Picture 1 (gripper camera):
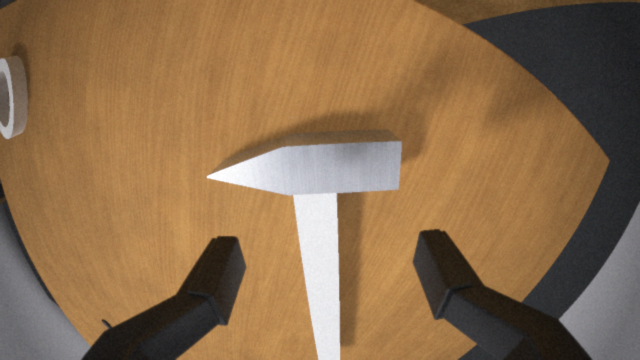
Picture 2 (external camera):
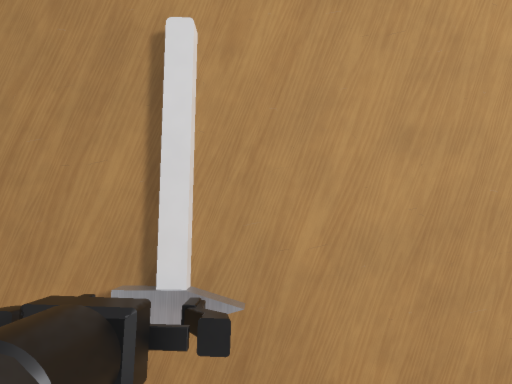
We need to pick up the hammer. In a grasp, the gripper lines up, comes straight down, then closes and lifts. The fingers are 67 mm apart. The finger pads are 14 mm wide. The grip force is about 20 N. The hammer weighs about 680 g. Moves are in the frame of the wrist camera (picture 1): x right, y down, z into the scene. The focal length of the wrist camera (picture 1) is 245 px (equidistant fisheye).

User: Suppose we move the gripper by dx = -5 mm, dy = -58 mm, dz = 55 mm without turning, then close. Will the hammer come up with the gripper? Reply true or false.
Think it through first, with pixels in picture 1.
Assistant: Open fingertips: [262, 131] and [373, 127]
Their height above the table: 10 mm
Way in: a finger hits the hammer at [380, 141].
Answer: false
